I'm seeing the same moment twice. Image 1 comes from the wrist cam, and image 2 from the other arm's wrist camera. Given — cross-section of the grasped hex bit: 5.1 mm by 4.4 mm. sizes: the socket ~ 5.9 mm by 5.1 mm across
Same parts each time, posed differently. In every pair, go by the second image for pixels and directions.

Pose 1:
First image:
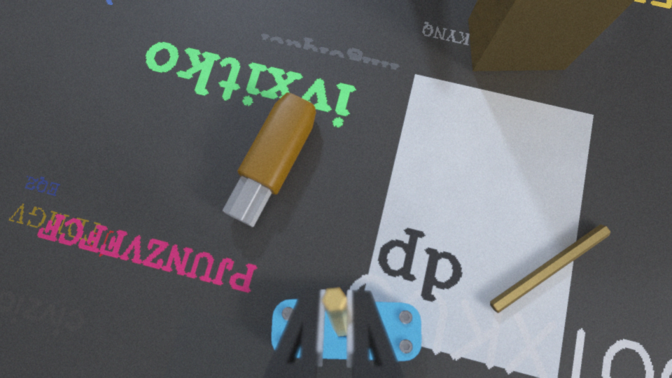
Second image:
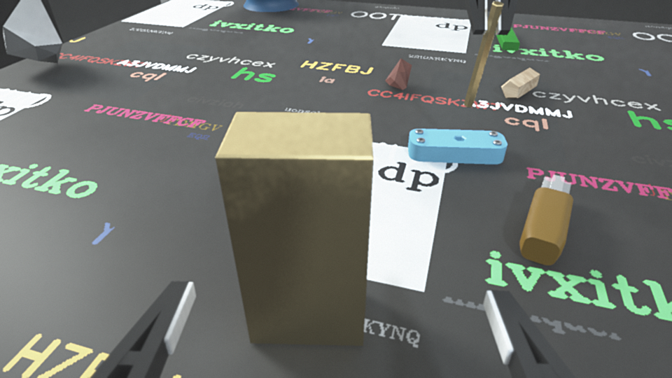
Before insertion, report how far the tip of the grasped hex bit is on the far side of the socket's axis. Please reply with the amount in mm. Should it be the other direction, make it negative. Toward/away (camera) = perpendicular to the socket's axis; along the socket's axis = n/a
-1.6
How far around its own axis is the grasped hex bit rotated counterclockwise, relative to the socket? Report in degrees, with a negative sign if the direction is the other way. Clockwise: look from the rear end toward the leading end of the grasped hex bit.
7
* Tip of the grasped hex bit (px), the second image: (468,105)
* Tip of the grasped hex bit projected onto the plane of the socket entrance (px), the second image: (461,139)
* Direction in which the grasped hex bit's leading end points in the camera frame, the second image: [-0.03, 0.70, 0.72]
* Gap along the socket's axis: 20.6 mm

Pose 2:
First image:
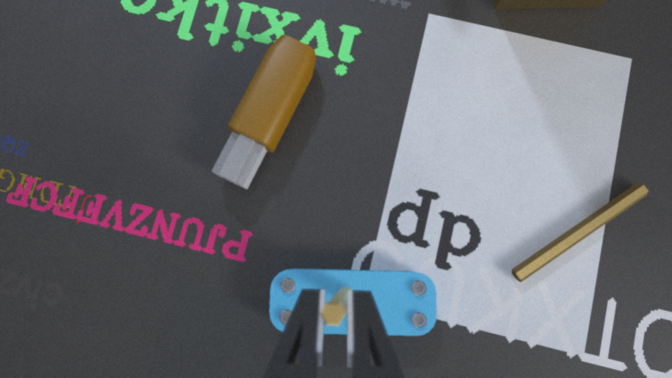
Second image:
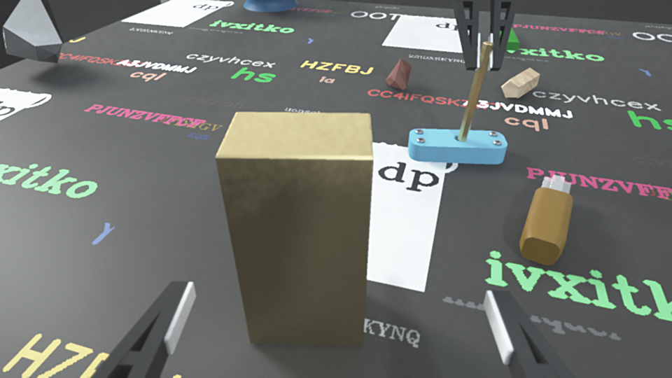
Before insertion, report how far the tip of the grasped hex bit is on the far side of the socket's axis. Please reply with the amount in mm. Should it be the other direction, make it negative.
-2.3
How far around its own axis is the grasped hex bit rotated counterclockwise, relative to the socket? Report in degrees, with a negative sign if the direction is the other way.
0
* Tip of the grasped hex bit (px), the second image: (462,140)
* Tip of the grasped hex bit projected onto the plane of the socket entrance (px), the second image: (462,140)
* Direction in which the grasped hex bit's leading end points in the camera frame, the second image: [-0.07, 0.80, 0.59]
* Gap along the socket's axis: 0.3 mm

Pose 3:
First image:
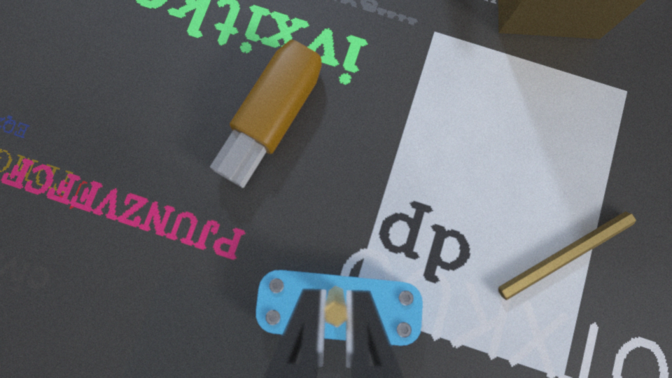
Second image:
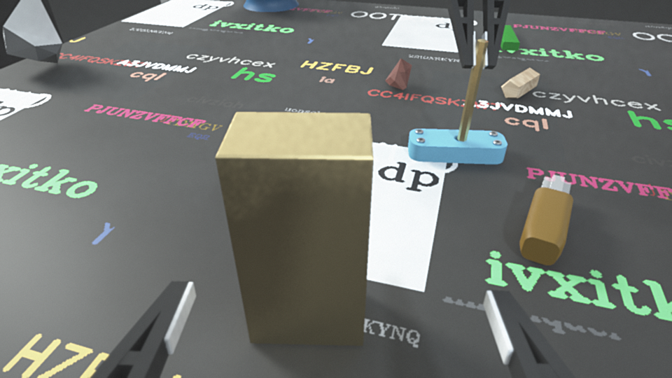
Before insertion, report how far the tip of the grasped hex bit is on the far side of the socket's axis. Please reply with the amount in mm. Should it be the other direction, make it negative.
-4.1
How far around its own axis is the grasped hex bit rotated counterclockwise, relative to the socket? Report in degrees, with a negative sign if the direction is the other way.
-18
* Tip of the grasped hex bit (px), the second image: (461,140)
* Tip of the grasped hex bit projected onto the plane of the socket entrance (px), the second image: (461,142)
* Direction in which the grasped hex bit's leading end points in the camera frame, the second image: [-0.03, 0.83, 0.56]
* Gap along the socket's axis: 1.3 mm

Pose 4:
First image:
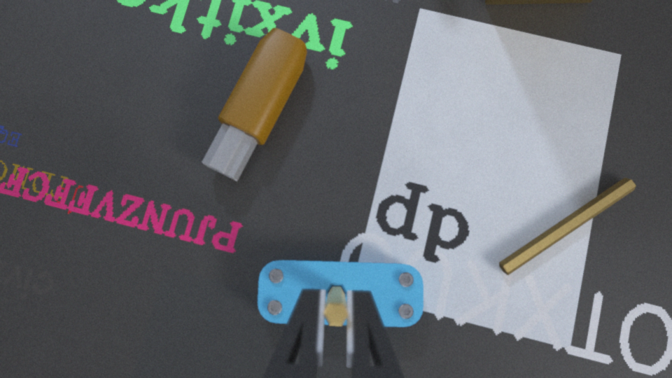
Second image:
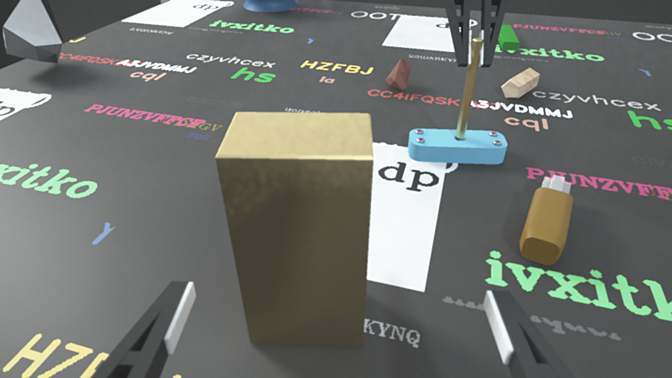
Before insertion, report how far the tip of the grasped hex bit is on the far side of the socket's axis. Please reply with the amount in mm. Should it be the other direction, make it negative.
0.0
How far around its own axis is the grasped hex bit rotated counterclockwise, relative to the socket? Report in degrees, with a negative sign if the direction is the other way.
0
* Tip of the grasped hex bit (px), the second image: (460,136)
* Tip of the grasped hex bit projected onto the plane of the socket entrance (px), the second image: (459,138)
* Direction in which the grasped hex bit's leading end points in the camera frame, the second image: [0.00, 0.81, 0.59]
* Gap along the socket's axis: 0.9 mm

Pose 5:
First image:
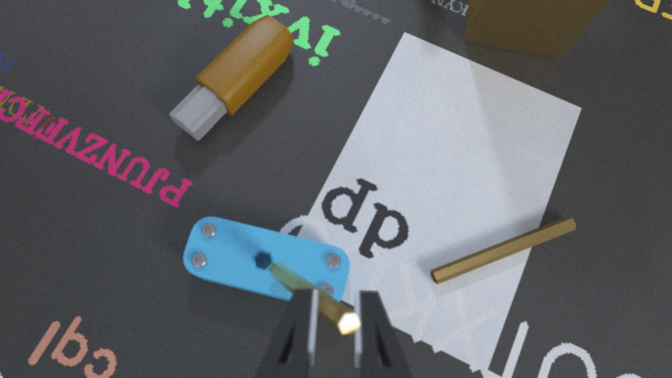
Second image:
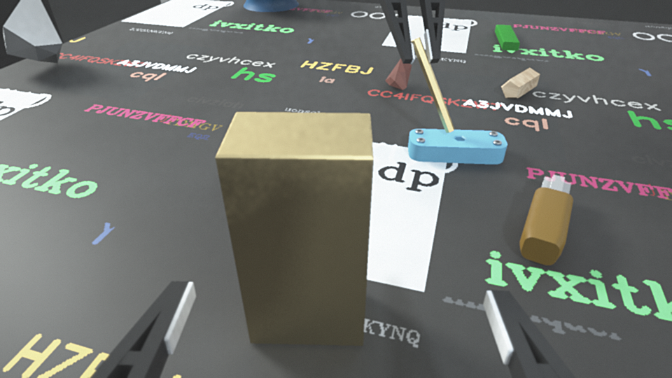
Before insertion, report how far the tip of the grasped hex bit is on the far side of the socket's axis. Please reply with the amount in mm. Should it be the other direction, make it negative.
1.0
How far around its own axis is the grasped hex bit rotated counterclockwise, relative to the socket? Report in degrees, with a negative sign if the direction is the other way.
12
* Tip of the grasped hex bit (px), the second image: (450,131)
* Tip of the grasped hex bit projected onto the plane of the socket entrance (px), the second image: (449,135)
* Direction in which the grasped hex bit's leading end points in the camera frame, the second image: [0.42, 0.86, 0.30]
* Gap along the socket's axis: 2.9 mm

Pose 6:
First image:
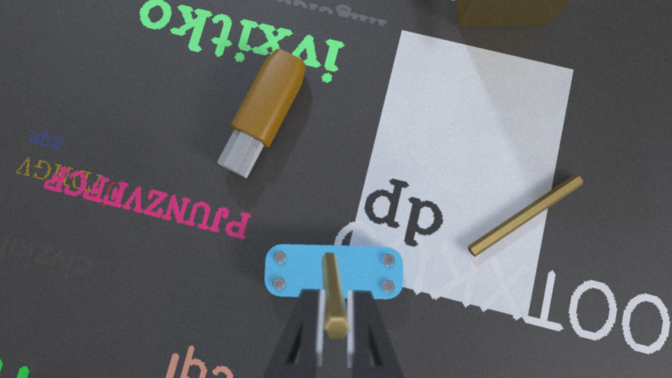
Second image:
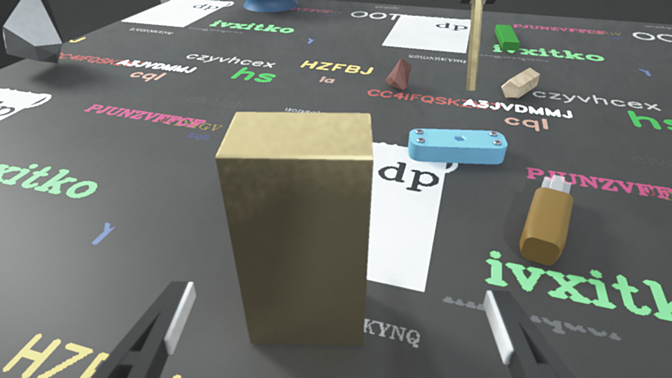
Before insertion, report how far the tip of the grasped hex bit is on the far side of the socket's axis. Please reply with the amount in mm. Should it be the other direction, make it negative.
-4.6
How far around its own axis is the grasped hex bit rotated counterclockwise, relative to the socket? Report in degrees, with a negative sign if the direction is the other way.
0
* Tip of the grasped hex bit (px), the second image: (471,90)
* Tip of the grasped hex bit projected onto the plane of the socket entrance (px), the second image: (461,142)
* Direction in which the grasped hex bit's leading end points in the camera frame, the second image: [0.04, 0.93, 0.36]
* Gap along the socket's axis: 30.0 mm
